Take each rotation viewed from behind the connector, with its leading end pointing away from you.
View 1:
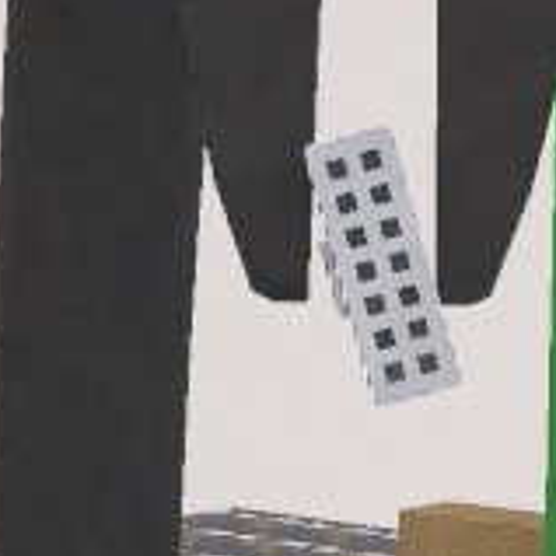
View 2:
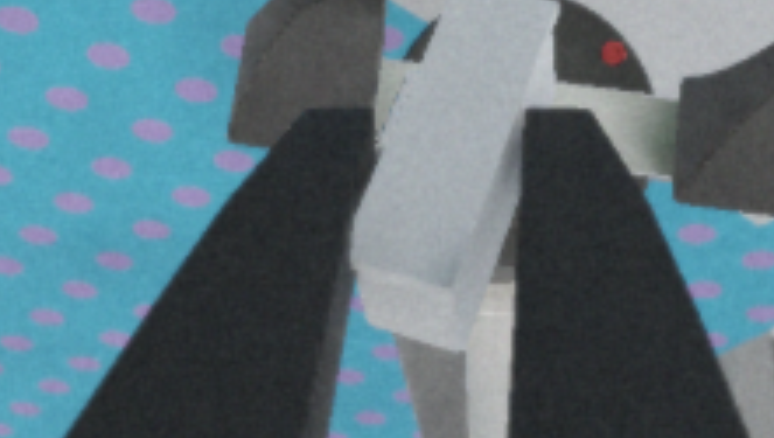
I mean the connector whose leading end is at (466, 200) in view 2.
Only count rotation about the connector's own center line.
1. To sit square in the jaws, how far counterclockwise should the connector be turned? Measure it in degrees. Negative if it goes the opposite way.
+16.9
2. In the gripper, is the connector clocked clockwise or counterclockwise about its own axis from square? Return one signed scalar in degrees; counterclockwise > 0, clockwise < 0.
-16.9
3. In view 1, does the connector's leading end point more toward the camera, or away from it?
toward
